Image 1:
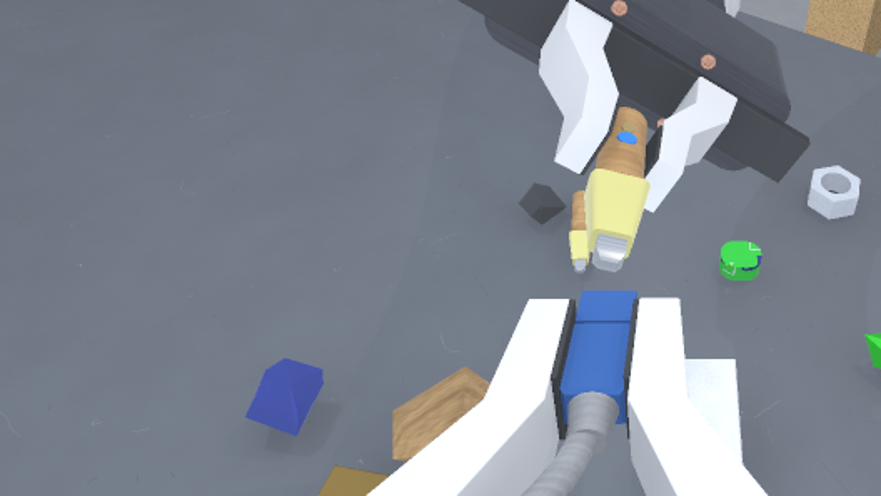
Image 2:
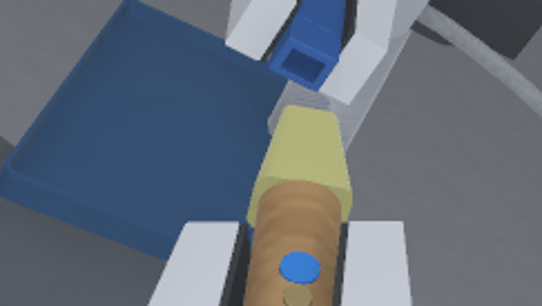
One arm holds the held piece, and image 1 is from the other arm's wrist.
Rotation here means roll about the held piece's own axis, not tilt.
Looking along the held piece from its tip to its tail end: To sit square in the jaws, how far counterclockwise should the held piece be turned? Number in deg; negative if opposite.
-15
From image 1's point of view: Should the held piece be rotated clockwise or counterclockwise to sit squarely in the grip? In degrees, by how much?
15° clockwise
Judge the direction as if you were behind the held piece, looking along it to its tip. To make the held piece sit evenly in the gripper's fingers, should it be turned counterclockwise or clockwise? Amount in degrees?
15° counterclockwise
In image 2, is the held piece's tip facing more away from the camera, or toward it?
away
